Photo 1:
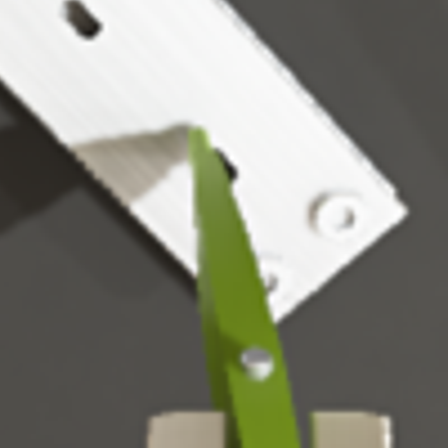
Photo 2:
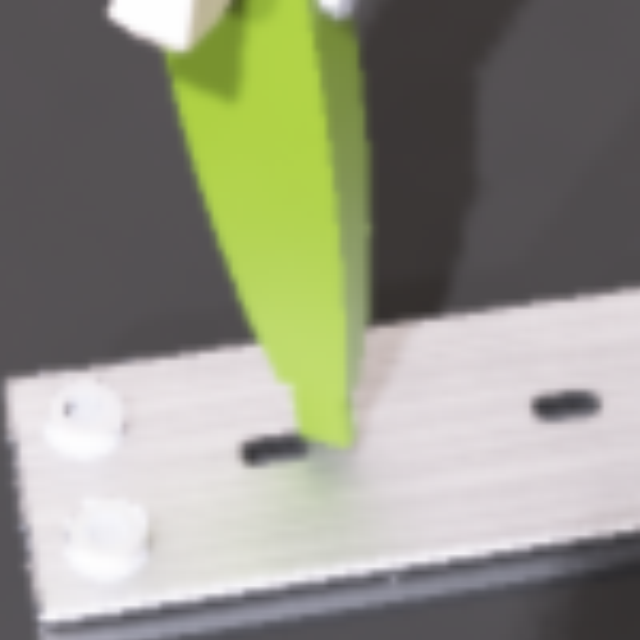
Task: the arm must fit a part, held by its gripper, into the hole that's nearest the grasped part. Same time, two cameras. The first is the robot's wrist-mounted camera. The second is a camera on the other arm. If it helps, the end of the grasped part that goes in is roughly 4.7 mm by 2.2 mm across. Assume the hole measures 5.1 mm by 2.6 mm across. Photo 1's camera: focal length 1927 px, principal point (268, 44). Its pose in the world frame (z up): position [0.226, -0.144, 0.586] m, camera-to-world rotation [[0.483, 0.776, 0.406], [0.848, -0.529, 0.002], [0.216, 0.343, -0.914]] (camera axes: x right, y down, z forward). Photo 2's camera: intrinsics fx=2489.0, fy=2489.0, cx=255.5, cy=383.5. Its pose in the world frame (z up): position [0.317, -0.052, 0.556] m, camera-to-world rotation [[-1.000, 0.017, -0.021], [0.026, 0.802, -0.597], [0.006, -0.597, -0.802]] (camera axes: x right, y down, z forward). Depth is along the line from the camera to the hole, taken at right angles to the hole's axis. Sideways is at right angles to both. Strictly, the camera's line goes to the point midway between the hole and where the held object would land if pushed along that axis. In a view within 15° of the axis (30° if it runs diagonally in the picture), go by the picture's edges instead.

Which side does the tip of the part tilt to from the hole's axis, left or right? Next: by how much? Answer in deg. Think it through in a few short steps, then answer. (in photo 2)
Tip at (328, 431)
30 mm back along its center line: (269, 100)
If it were straight, that would be at (342, 148)
The difference has a component of 75.0 px left
At about 16.07 px/mm, that's 75.0 / 16.07 = 4.7 mm
Its rear end leans asin(4.7 / 30) = 9° that way, so its tip points right
Answer: 9° right
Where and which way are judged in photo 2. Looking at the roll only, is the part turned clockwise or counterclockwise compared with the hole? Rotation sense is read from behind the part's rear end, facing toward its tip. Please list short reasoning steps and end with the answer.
Across its tip, its midline runs from (299, 423) to (357, 440)
Matched to the hole, that would run from (296, 439) to (360, 424)
So it's rolled about 39° clockwise
Answer: clockwise
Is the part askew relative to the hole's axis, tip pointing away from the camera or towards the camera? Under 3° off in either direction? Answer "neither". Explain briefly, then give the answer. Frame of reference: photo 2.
If it were straight, the part would be seen about 36° from end-on
It's seen about 45° from end-on
Its rear end leans 45 - 36 = 9° away from the camera, so its tip points towards the camera
Answer: towards
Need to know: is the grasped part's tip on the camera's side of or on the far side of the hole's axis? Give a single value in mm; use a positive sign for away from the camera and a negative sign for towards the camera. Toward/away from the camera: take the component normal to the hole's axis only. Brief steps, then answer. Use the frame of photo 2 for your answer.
Photo 2: tip at (328, 431), hole at (274, 449)
Photo 1: tip at (198, 144), hole at (219, 165)
Let g be the gap along the axis, d the offset away from photo 2's camera, and s the offset to the right in photo 2
s ≈ 3.8 mm
In photo 2 it looks 1.4 mm out along the axis: 0.58 g + 0.82 d - 0.02 s = 1.4
In photo 1 it looks -1.0 mm across the axis (right is positive): -1.0 d - 0.05 s = -1.0
Solving: g = 1.4 mm, d = 0.8 mm
Answer: 0.8
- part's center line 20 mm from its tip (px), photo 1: (223, 271)
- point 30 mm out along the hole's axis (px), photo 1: (286, 304)
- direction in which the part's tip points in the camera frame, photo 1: [-0.15, -0.53, 0.83]
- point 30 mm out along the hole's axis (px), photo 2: (279, 170)
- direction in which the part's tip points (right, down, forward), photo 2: [0.14, 0.71, 0.69]
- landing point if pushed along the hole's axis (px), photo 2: (327, 442)
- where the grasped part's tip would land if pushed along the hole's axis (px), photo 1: (195, 139)
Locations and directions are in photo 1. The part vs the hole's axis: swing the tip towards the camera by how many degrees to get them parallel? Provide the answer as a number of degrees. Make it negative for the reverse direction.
-10
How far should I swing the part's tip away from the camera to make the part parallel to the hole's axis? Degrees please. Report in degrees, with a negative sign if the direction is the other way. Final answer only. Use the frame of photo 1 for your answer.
10
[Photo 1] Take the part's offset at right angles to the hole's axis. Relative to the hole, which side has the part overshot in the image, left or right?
Left
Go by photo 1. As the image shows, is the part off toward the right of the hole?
No
